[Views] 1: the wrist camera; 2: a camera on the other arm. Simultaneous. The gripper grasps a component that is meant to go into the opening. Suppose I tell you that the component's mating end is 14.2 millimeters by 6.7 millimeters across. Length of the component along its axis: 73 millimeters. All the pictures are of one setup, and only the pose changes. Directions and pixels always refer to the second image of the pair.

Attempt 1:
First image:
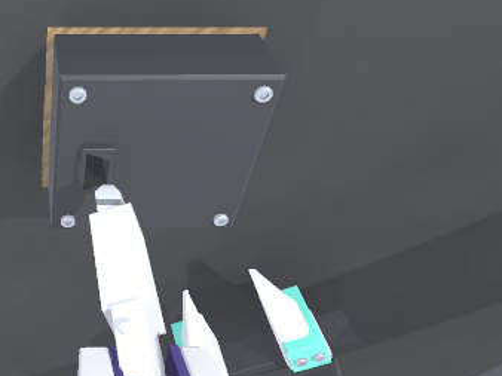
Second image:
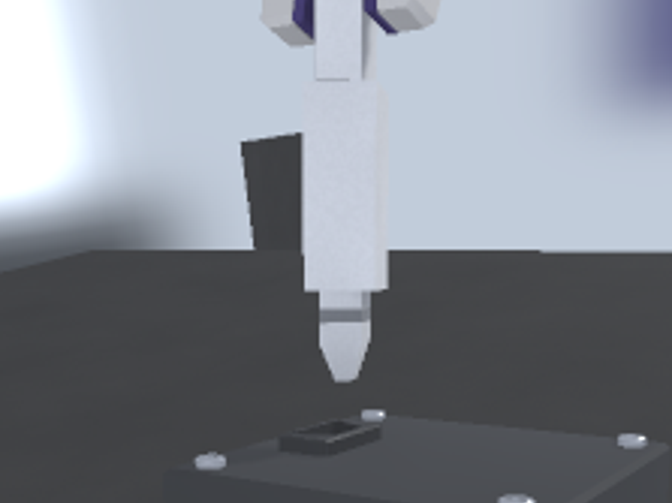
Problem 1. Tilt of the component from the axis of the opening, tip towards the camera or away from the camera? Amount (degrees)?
towards, 2 degrees
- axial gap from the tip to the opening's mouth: 9.0 mm

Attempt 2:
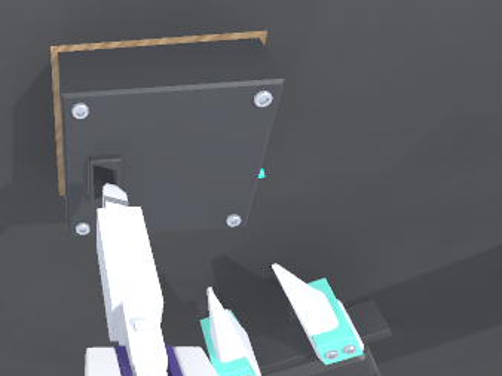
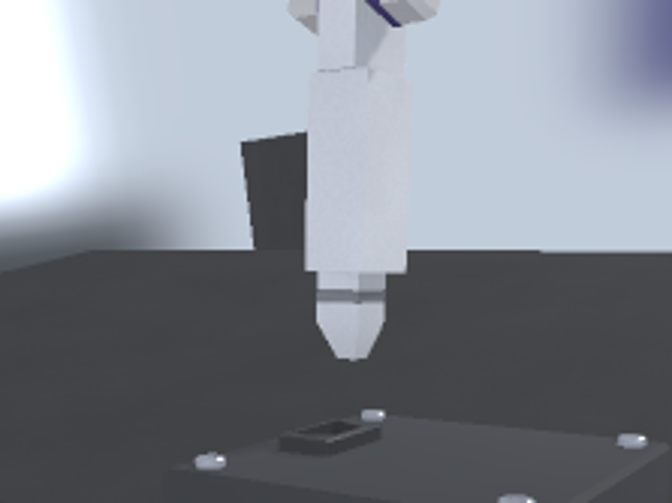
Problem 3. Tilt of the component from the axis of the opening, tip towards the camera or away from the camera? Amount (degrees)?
towards, 1 degree
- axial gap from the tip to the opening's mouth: 11.8 mm

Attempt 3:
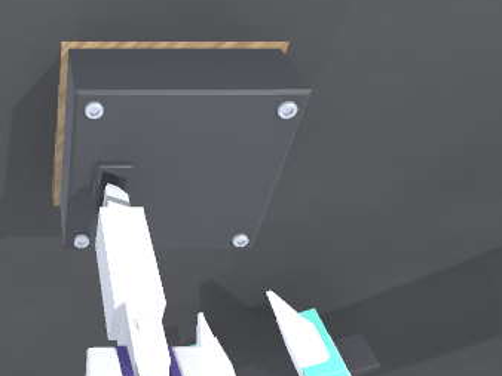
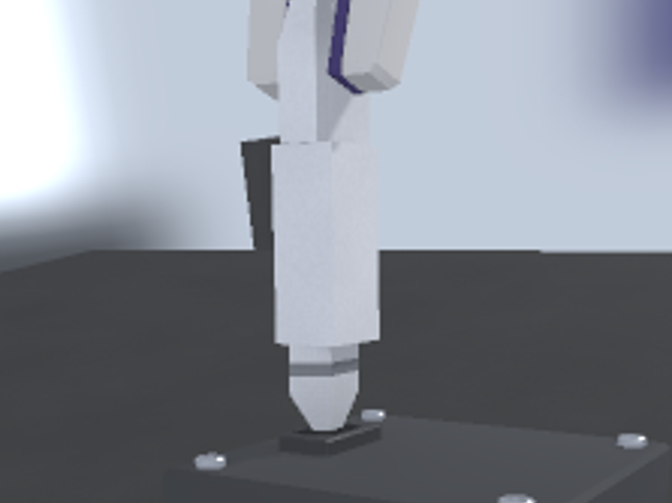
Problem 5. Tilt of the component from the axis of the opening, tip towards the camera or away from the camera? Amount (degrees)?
0 degrees
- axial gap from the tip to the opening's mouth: 0.2 mm

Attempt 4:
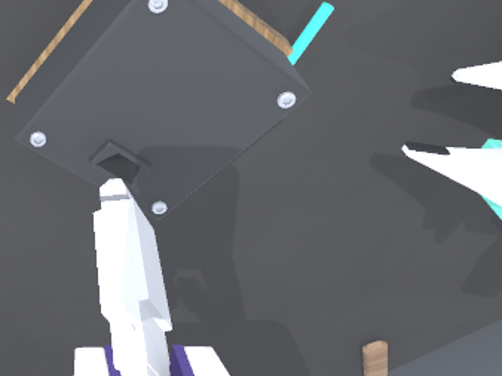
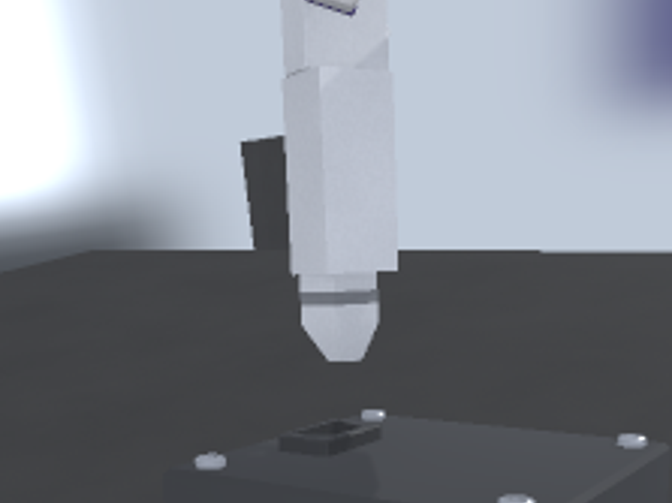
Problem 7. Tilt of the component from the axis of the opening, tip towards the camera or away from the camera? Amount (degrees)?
towards, 1 degree
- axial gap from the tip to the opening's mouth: 11.7 mm

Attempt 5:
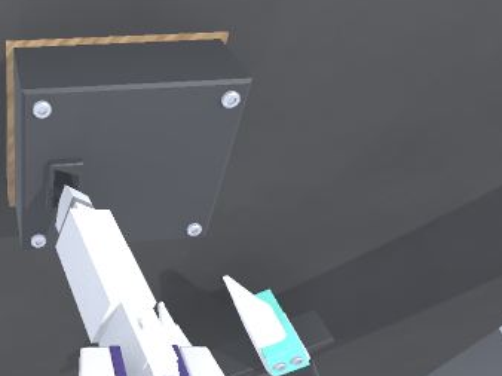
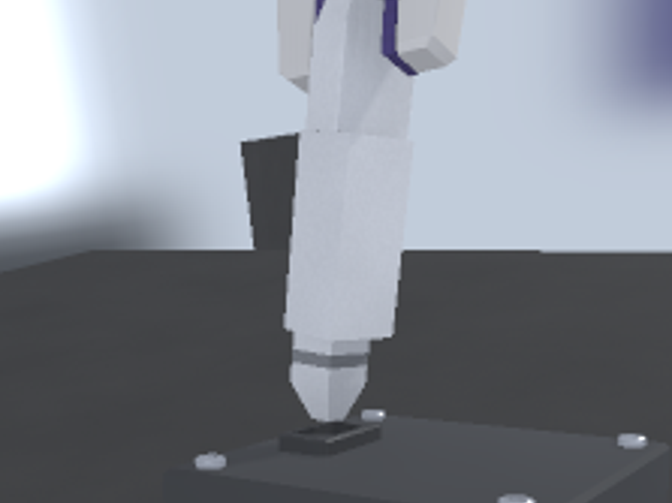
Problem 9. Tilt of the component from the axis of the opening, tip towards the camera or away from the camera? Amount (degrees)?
away, 4 degrees
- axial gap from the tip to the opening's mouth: 1.9 mm

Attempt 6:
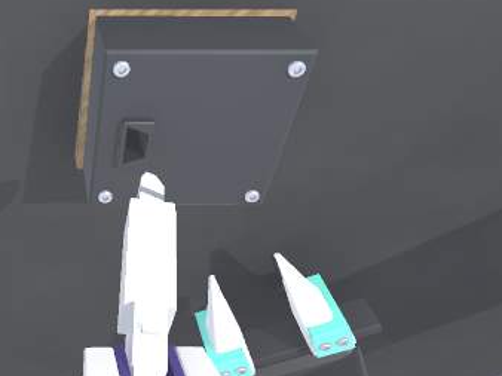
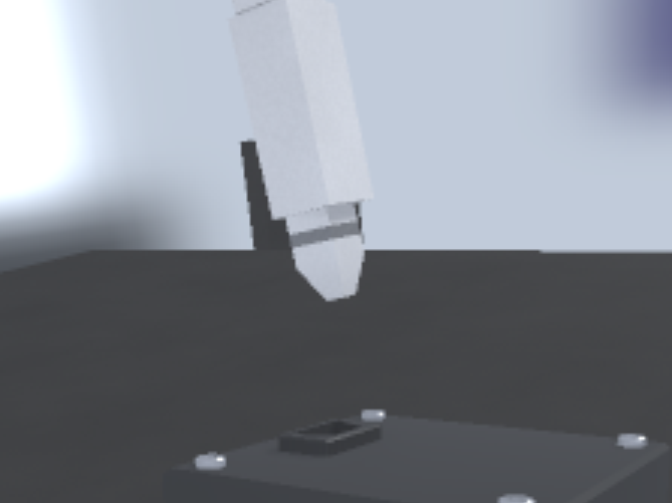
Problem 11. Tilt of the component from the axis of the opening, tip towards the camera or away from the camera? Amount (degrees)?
towards, 1 degree
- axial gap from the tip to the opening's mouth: 22.7 mm
